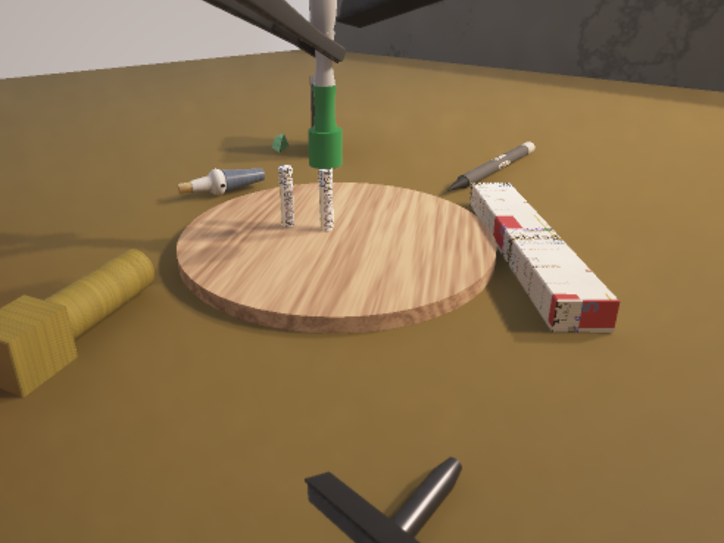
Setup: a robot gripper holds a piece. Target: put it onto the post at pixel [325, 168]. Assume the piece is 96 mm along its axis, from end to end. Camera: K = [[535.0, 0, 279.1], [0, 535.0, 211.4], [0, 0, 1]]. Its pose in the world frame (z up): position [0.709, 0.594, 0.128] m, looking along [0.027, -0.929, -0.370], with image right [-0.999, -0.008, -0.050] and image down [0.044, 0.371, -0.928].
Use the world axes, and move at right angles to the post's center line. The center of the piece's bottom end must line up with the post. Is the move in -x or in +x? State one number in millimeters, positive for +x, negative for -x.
-1

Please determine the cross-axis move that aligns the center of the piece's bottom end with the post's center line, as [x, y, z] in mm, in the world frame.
[-0.7, -12.8, 0.0]

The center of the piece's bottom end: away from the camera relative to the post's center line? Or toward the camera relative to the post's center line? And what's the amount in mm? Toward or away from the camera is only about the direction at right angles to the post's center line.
Unclear from this view: probably between 16 mm toward and 4 mm toward. I'd look again from closer, or from another side.

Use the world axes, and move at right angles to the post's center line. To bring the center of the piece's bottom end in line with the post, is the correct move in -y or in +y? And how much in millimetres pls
Unclear from this view: somewhere between 22 mm -y and 11 mm -y. A closer look or another angle would help.

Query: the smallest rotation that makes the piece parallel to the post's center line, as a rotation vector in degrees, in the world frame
[0, 0, 0]
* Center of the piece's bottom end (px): (325, 164)
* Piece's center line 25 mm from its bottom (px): (324, 115)
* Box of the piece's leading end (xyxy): [309, 159, 342, 169]
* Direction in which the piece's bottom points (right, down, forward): [0.05, 0.93, 0.37]
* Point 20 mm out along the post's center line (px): (324, 131)
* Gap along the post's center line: 6 mm
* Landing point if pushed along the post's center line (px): (325, 176)
